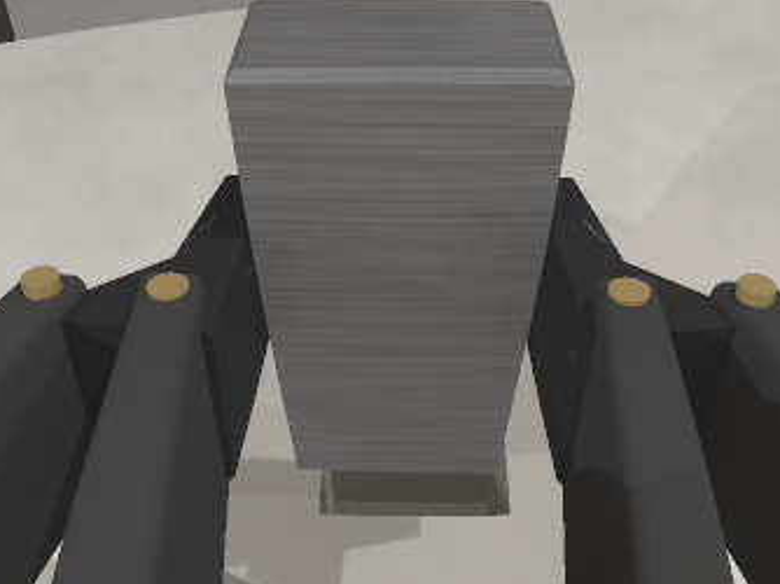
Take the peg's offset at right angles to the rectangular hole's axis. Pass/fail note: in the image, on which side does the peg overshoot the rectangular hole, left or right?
Left
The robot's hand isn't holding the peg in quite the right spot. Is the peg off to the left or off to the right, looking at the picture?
It's off to the left.
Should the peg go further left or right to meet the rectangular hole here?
right
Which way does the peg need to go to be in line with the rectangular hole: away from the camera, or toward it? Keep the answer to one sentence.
It needs to go away from the camera.
